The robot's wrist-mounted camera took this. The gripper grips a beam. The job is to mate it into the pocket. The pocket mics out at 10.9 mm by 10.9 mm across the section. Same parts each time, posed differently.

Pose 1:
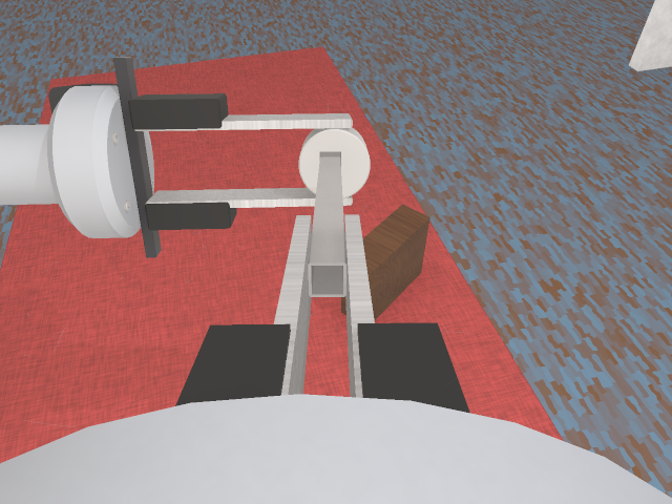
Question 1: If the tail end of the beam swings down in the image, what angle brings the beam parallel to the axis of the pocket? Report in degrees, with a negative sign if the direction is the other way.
0
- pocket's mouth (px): (330, 162)
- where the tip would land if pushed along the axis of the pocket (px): (330, 162)

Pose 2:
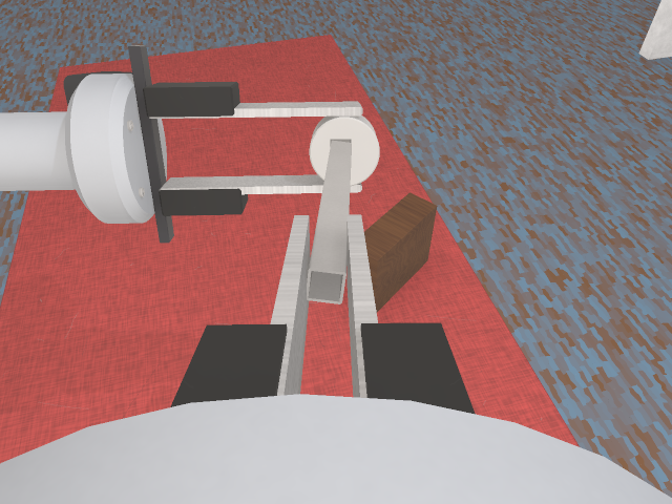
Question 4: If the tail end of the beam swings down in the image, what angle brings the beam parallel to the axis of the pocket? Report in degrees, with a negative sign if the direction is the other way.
-3
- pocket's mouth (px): (340, 149)
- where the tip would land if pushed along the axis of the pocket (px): (340, 143)

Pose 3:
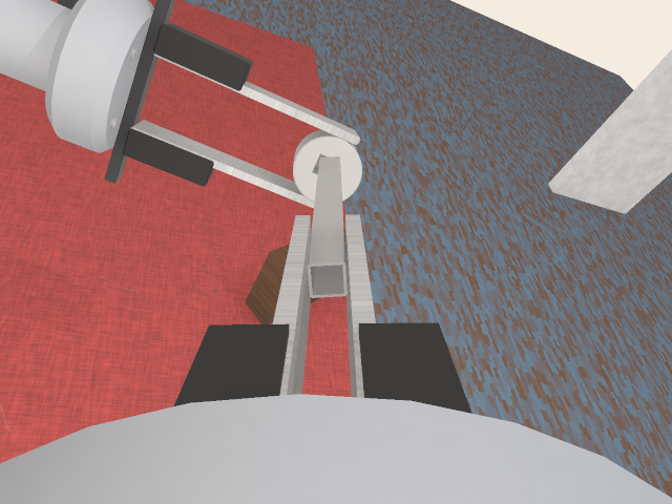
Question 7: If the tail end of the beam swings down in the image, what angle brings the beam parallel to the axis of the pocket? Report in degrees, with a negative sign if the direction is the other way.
0
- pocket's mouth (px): (325, 167)
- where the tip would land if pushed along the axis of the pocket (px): (329, 159)

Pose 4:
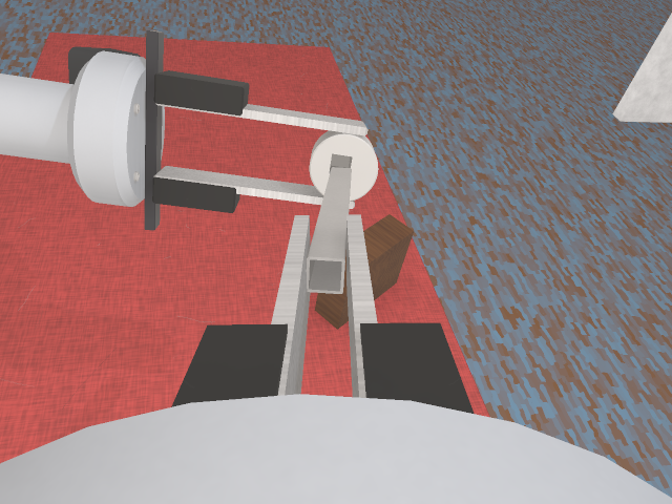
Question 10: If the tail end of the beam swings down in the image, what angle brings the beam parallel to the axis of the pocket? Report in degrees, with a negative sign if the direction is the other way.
3
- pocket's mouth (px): (340, 165)
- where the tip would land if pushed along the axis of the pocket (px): (340, 168)

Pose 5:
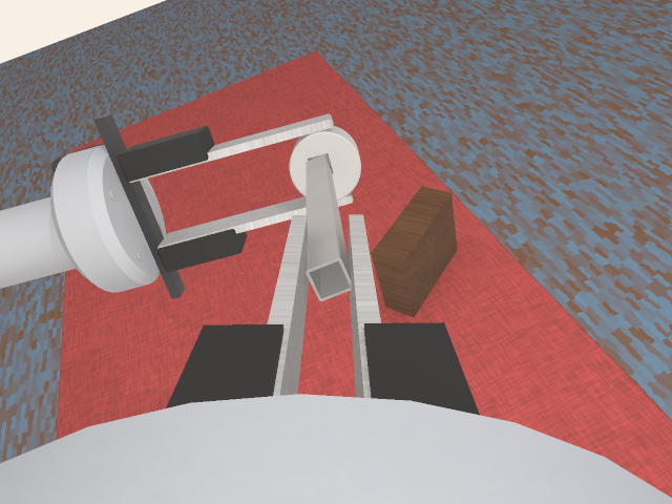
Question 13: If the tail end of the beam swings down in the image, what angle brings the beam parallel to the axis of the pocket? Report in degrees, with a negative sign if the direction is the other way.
0
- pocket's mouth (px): (320, 166)
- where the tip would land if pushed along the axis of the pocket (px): (319, 163)

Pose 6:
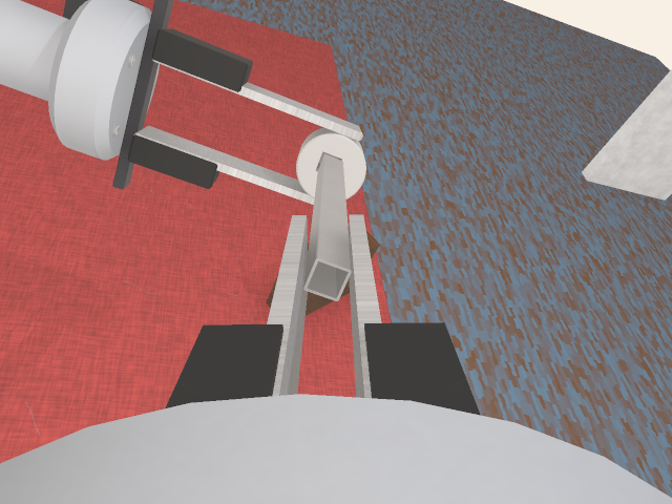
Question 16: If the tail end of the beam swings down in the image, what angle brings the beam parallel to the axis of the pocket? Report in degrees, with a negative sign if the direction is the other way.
0
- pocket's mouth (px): (328, 164)
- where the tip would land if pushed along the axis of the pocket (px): (330, 160)

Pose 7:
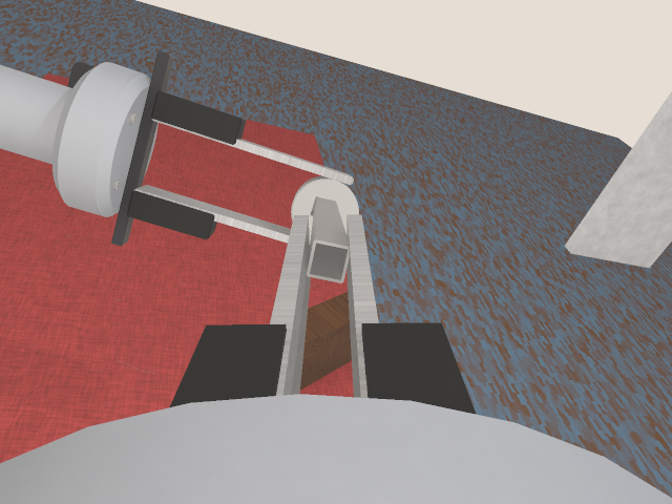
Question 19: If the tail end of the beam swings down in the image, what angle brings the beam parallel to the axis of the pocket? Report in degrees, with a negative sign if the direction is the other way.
1
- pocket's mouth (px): (322, 208)
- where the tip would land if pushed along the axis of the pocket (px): (324, 204)

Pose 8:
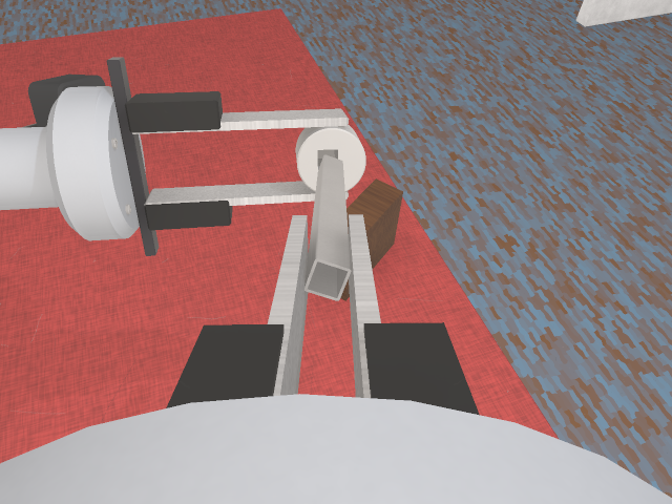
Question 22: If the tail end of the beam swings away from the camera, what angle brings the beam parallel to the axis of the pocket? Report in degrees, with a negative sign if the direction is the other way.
6
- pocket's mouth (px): (328, 159)
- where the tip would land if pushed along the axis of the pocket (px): (327, 155)
